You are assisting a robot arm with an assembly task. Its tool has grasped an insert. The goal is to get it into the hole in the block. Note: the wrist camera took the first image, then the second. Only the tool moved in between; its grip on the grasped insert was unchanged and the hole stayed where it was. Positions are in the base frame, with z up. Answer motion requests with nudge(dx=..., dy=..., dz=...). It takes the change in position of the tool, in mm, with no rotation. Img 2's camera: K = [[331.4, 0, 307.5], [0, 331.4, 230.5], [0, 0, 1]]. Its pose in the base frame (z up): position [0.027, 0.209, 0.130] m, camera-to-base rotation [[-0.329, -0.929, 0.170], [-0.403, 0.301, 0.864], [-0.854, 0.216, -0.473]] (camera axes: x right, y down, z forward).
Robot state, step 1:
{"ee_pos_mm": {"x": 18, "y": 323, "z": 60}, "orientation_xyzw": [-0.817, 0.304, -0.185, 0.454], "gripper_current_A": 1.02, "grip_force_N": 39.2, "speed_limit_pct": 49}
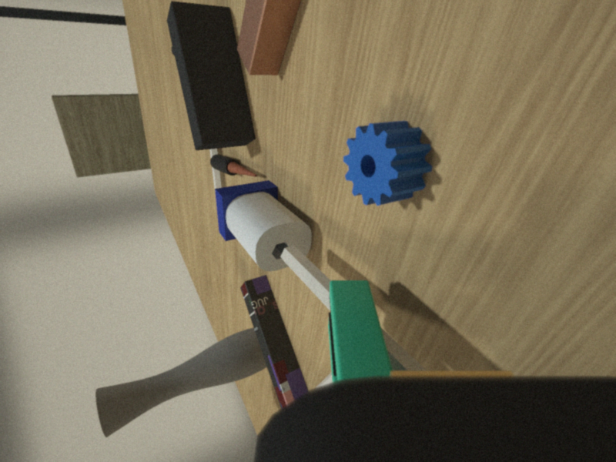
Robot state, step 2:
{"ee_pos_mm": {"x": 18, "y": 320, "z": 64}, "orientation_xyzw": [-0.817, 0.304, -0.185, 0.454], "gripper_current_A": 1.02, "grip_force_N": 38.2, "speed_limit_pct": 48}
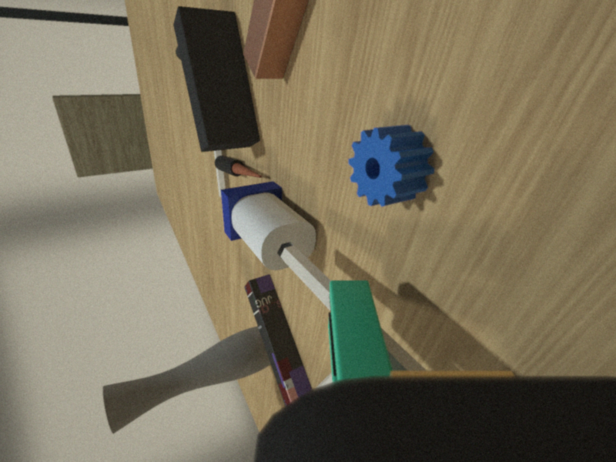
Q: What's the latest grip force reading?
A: 38.2 N
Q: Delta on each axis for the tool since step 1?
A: {"x": 0, "y": -3, "z": 4}
